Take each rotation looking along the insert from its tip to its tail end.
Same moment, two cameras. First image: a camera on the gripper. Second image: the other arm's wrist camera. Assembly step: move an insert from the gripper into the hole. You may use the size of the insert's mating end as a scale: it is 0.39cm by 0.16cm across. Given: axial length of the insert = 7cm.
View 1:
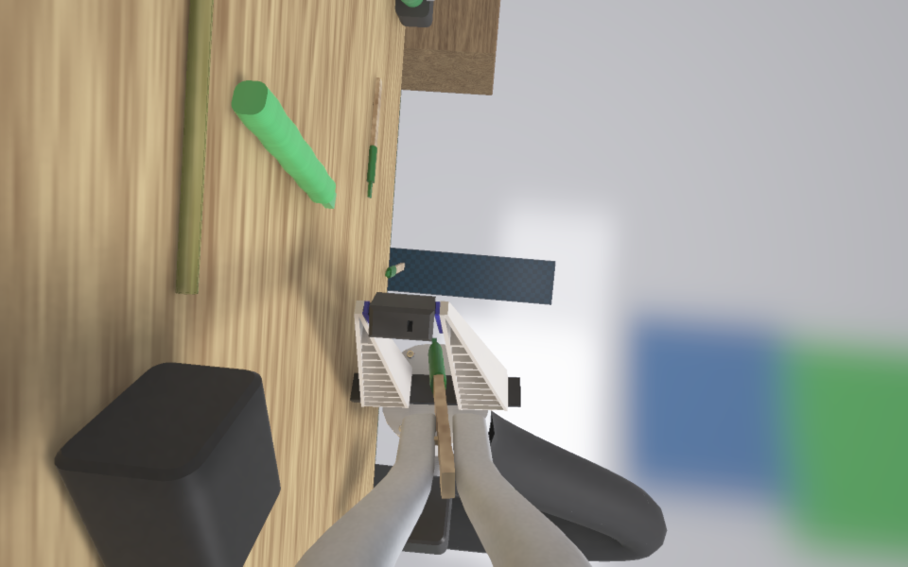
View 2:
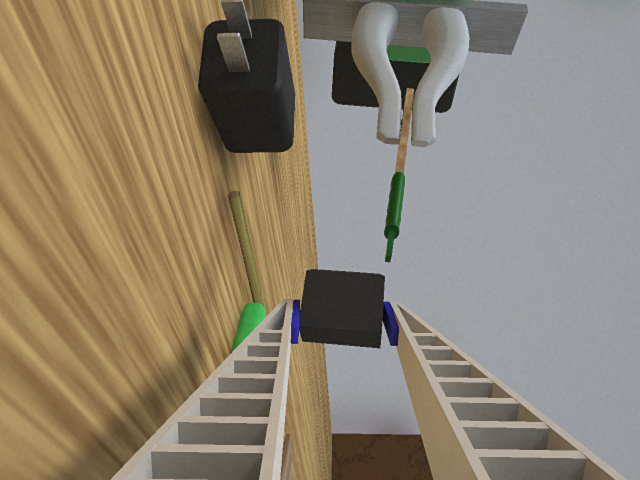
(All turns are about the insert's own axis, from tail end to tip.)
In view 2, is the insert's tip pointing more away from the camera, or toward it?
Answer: toward
